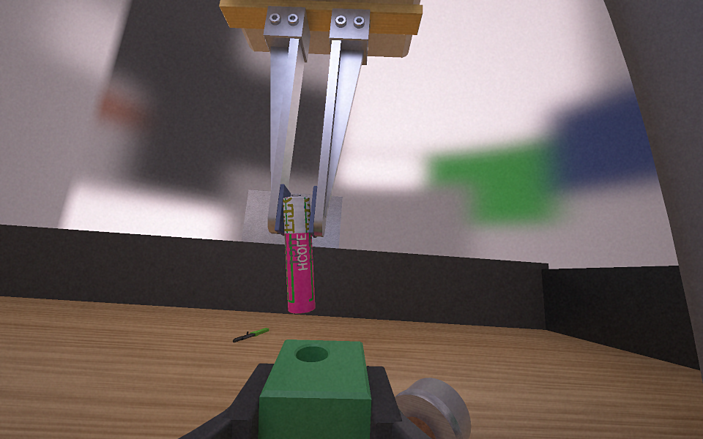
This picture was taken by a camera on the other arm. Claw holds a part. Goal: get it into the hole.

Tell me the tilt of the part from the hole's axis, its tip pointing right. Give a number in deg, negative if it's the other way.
5
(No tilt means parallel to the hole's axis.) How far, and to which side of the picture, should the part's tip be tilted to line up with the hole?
5° to the left
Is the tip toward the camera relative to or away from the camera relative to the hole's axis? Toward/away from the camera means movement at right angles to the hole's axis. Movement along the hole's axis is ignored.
Away
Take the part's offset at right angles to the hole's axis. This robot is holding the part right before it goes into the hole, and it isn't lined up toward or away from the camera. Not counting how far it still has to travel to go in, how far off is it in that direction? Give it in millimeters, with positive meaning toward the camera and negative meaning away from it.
-9.1 mm
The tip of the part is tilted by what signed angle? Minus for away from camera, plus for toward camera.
+3°
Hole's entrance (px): (312, 352)
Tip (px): (301, 309)
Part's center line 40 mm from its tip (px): (296, 207)
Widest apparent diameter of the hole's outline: 32 px
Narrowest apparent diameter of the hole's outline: 17 px
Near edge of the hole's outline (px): (312, 361)
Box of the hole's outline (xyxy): [296, 344, 328, 361]
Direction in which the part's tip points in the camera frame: [0.05, 1.00, -0.01]
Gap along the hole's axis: 12.3 mm
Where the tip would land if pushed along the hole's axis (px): (300, 340)
